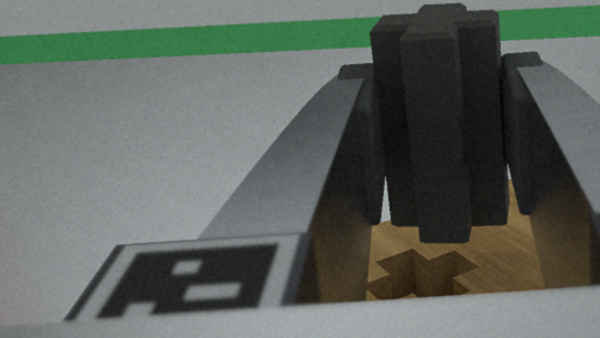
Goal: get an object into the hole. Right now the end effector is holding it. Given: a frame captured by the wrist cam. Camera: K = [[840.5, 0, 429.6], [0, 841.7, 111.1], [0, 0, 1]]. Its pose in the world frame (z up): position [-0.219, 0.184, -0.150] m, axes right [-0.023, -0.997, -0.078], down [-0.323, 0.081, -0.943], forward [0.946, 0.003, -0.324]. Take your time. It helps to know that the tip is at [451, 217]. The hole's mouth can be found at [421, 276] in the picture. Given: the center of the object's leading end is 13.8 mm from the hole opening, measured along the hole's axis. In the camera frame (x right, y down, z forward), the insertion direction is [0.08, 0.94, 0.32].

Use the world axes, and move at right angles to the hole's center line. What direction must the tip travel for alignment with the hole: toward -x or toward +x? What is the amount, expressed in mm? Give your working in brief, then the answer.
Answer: Move to the right ≈ -7.1 mm, along [0.01, -1.00, 0.00]
Move away from the viewer ≈ 2.8 mm, along [1.00, 0.01, 0.00]
x: -7.1 × 0.01 + 2.8 × 1.0 = 2.7 mm
=> 2.7 mm +x
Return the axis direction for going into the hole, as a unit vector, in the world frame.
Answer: [0.00, 0.00, -1.00]
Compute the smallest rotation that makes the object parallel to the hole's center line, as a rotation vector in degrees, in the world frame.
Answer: [0, 1, 0]
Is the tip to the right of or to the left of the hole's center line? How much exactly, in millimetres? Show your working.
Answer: Tip at [451, 217], hole at [421, 276]
Gap along the axis ≈ 13.8 mm
Pushed straight in, it lands at [456, 280]
Its miss has a component of 35.0 px to the right
Scale that way ≈ 4.96 px/mm
Offset = 35.0 / 4.96 = 7.1 mm
=> 7.1 mm right
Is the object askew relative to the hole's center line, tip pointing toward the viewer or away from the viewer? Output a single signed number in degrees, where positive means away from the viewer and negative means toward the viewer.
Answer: 1
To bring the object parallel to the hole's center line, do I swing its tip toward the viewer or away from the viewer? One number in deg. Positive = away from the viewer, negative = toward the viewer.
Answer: -1
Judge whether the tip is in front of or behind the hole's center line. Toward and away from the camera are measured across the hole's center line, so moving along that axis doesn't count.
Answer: In front
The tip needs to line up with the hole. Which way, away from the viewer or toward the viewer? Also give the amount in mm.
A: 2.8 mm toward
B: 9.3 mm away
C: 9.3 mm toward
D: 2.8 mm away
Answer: D
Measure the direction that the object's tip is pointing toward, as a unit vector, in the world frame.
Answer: [0.02, -0.01, -1.00]
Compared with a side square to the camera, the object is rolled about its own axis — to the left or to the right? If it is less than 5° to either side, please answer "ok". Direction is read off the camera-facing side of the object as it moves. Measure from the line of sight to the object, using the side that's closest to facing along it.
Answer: Left
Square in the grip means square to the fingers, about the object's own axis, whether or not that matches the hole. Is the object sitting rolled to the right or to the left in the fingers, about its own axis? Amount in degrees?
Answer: 9° left
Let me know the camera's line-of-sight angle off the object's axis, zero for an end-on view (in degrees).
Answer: 62
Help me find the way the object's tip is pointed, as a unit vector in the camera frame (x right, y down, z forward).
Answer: [0.08, 0.93, 0.35]
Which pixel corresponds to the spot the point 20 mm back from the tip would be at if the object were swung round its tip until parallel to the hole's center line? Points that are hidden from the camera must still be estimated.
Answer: [444, 120]
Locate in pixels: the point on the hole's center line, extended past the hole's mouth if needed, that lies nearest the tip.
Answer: [415, 214]
